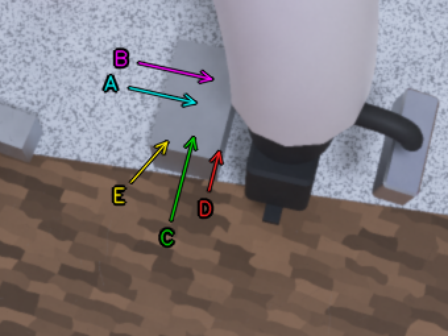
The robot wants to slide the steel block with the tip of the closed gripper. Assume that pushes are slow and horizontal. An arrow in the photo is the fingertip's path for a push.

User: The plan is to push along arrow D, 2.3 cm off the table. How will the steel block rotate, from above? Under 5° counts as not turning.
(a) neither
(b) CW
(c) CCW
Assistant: c

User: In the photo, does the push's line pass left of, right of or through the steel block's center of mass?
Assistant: Right of it

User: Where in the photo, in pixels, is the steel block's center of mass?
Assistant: (198, 111)

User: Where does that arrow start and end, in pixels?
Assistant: From (208, 190) to (219, 152)
